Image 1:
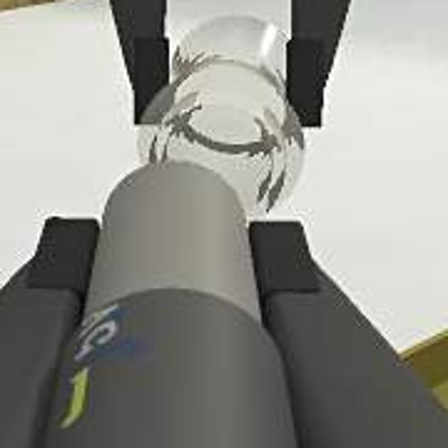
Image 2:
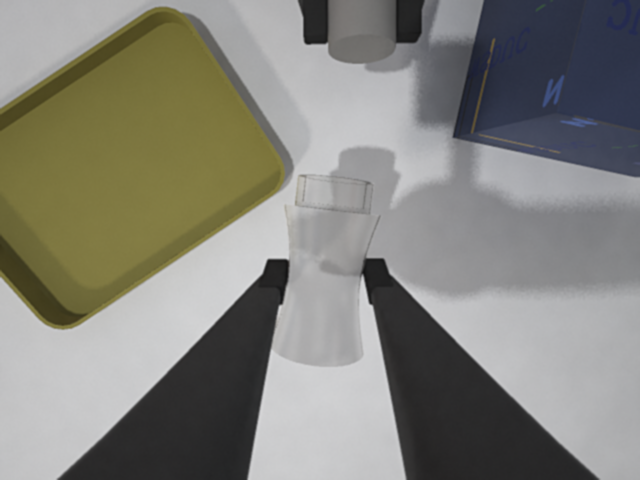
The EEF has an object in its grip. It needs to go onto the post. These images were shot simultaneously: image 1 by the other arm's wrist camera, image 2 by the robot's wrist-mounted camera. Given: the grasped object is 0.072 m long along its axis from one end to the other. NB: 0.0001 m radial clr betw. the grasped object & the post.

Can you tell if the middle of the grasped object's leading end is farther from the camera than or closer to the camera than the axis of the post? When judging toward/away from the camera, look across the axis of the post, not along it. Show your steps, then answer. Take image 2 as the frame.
Image 2: leading end at [336, 179], post at [361, 50]
Image 1: leading end at [215, 169], post at [173, 226]
Let g be the gap along the axis, d the offset away from image 2's camera, and s the offset to the right in image 2
s ≈ -10.2 mm
In image 2 it looks 47.9 mm out along the axis: 0.92 g + 0.39 d + 0.01 s = 47.9
In image 1 it looks 13.4 mm out along the axis: 0.45 g - 0.89 d + 0.06 s = 13.4
Solving: g = 48.5 mm, d = 8.8 mm
Answer: farther

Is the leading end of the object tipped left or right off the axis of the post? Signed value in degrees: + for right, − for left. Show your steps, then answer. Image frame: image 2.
Leading end at [336, 179]
50 mm back along its center line: [322, 295]
If it were straight, that would be at [336, 296]
The difference has a component of 14.2 px left
At about 2.32 px/mm, that's 14.2 / 2.32 = 6.1 mm
Its tail end leans asin(6.1 / 50) = 7° that way, so its leading end points right
Answer: 7

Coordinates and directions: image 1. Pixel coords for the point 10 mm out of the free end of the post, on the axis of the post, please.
[174, 202]

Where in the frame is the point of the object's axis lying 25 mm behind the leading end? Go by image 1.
[224, 132]

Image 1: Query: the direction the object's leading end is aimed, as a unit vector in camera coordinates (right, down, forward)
[-0.13, 0.34, -0.93]

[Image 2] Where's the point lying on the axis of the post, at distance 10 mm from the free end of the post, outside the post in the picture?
[361, 77]

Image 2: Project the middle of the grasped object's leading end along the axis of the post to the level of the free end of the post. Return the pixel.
[335, 60]

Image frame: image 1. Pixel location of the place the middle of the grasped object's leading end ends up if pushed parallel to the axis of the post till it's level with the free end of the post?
[225, 272]

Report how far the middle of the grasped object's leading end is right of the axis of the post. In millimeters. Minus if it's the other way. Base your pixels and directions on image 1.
9.0

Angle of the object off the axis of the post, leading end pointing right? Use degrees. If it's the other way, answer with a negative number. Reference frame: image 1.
-7

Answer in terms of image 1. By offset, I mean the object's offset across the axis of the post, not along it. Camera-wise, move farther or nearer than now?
Nearer
